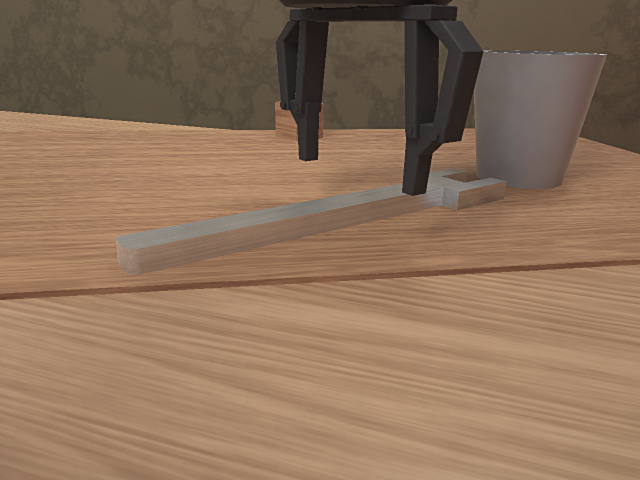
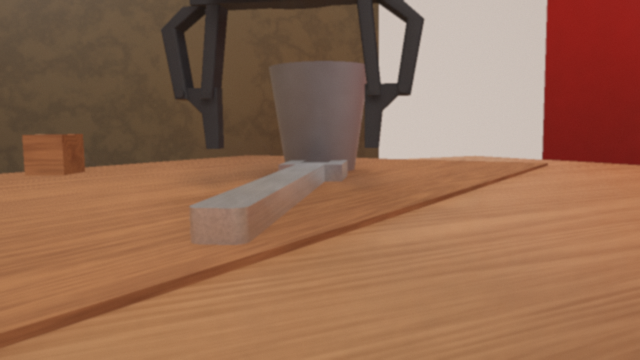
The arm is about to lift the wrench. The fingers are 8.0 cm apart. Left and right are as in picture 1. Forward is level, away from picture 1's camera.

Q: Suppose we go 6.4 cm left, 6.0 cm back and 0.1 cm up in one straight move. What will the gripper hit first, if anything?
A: Nothing
